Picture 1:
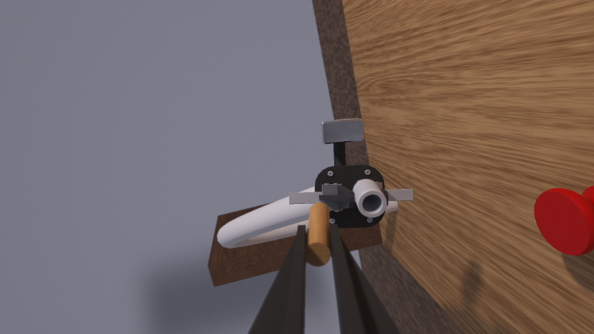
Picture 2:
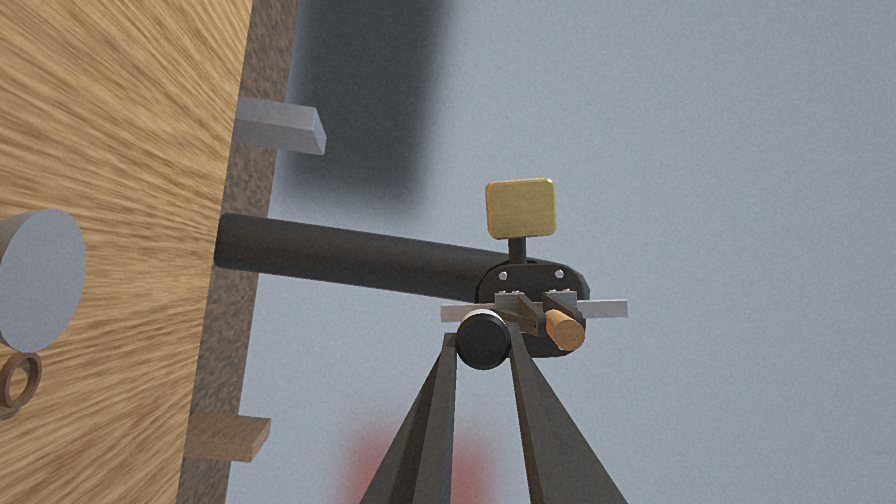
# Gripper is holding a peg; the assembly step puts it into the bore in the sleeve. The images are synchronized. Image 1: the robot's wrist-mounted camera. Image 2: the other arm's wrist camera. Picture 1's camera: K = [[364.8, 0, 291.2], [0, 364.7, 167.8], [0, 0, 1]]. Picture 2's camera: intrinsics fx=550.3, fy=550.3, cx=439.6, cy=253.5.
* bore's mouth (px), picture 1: (372, 204)
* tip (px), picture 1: (319, 211)
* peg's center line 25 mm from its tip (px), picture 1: (318, 228)
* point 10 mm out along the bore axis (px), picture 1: (375, 209)
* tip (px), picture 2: (569, 335)
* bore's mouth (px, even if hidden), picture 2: (482, 333)
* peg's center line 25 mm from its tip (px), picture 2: (561, 328)
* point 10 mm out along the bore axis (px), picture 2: (481, 330)
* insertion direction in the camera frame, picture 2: [-0.07, -0.05, -1.00]
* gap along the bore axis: 5 mm
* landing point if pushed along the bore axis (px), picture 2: (571, 336)
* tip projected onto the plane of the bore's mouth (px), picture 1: (319, 208)

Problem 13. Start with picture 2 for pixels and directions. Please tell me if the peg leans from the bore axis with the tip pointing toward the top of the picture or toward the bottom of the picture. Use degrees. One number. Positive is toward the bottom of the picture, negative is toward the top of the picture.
1

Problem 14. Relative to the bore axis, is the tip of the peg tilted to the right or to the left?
left

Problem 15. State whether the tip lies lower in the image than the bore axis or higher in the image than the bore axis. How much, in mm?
lower, 1 mm

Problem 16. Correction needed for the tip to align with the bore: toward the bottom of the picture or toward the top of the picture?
up

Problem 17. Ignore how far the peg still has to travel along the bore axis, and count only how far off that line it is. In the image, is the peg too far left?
No
